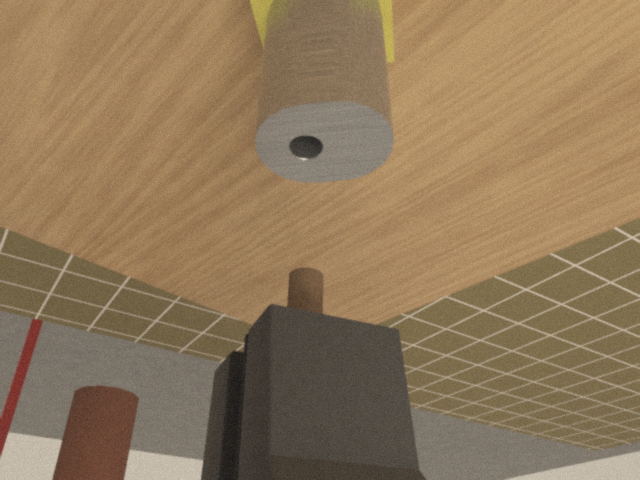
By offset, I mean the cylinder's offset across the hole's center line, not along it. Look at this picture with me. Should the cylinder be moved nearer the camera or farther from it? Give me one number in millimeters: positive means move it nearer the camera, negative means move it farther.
+0.9 mm
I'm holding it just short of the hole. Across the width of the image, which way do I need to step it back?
To the left.
